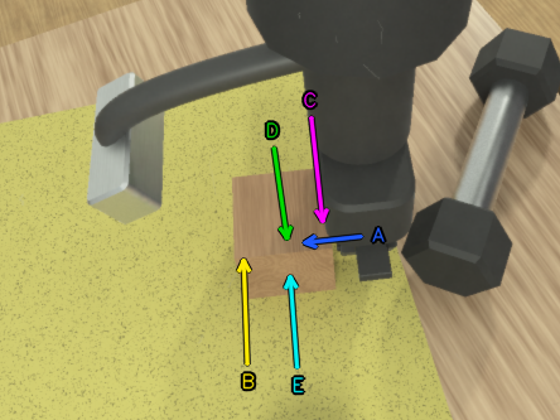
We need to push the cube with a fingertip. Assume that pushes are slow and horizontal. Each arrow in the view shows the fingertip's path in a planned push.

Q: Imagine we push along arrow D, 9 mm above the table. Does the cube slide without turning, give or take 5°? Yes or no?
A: Yes

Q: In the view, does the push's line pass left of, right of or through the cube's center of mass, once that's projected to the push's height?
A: Through it

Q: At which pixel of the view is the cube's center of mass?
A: (285, 234)

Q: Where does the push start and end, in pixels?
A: From (274, 148) to (287, 238)
